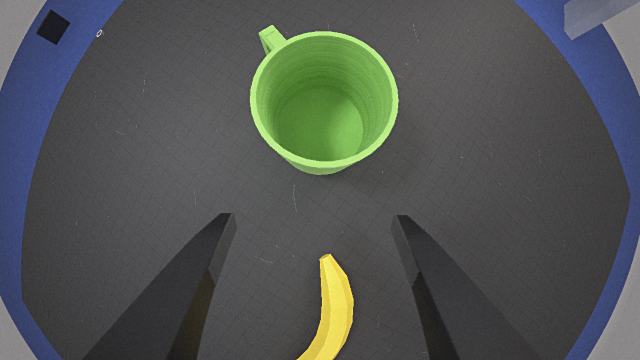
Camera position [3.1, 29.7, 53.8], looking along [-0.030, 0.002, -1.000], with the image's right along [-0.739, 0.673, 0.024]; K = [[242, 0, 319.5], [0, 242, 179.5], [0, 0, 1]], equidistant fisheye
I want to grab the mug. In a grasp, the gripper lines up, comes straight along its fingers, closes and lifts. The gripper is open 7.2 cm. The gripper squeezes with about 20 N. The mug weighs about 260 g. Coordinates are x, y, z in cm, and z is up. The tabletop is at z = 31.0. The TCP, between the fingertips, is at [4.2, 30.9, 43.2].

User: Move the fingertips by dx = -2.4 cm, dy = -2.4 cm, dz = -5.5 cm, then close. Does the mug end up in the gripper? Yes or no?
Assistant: No

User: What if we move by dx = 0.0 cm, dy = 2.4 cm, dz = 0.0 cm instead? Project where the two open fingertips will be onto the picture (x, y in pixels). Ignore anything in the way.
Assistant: [271, 259] and [421, 255]

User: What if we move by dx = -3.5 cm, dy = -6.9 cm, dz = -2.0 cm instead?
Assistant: [218, 85] and [342, 82]

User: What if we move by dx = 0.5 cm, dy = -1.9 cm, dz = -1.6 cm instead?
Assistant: [215, 194] and [351, 197]
